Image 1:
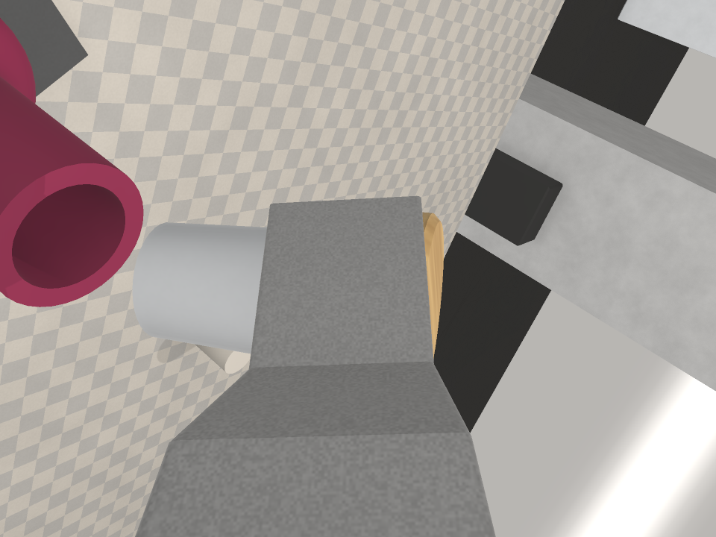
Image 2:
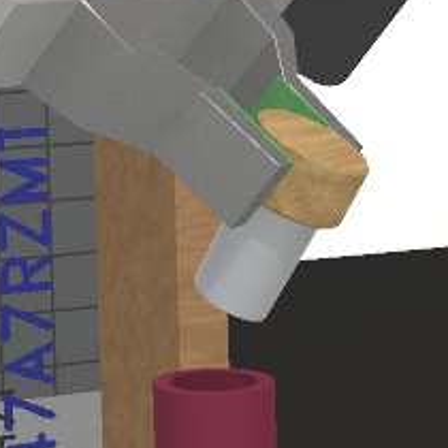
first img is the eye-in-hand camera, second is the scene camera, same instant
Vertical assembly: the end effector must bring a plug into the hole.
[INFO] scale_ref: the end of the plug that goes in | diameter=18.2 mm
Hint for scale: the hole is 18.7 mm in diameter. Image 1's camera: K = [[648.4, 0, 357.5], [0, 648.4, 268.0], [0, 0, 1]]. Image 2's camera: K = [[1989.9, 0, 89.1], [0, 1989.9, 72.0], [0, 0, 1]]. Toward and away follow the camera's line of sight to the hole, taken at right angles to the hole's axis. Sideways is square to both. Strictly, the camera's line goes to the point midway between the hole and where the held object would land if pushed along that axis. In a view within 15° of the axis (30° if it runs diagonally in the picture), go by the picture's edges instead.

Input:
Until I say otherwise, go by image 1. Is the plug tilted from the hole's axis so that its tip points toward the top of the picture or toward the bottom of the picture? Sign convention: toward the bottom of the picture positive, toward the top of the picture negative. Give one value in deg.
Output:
30.3
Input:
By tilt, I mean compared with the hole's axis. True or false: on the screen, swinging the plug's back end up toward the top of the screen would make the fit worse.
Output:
True
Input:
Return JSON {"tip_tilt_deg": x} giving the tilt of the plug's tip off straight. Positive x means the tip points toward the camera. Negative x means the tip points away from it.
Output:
{"tip_tilt_deg": 2.4}
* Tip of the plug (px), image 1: [165, 279]
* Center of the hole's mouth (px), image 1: [72, 237]
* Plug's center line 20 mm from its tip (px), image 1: [294, 294]
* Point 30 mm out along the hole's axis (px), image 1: [194, 348]
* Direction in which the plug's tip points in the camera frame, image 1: [-0.97, -0.10, 0.22]
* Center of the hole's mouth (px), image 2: [213, 381]
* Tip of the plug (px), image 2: [230, 297]
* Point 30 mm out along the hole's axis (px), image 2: [209, 239]
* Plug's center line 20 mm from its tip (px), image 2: [273, 217]
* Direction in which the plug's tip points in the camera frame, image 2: [-0.42, 0.86, 0.29]
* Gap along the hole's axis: 18.0 mm
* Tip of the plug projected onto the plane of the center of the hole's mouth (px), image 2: [232, 382]
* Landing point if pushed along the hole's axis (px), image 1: [94, 219]
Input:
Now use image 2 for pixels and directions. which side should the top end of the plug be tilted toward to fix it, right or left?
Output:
left
